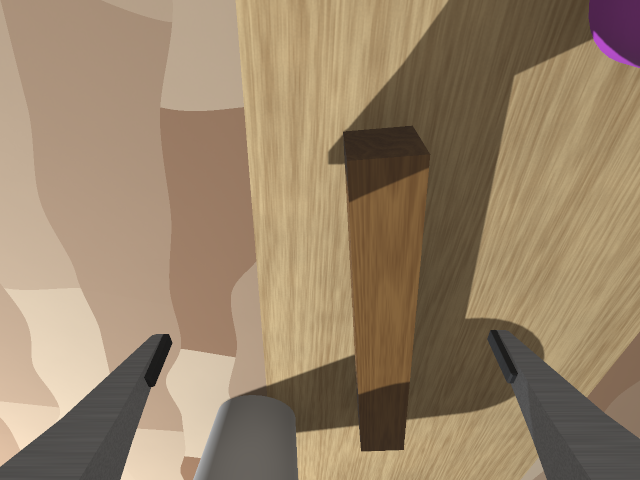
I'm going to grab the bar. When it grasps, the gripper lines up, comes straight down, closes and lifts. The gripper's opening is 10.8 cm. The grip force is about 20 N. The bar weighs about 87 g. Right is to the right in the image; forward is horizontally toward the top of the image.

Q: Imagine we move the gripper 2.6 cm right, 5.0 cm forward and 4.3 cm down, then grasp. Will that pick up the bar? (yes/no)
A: yes

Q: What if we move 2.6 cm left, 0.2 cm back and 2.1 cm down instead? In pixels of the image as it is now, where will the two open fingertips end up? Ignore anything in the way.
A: [124, 299] and [399, 295]

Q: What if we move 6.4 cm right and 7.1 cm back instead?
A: [348, 441] and [588, 440]

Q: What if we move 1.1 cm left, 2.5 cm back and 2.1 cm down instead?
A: [176, 338] and [428, 335]

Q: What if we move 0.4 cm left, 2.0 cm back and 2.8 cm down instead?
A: [195, 316] and [443, 312]

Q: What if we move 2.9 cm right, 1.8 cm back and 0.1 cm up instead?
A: [259, 371] and [555, 368]

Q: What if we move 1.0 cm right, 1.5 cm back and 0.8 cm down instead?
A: [213, 346] and [497, 343]
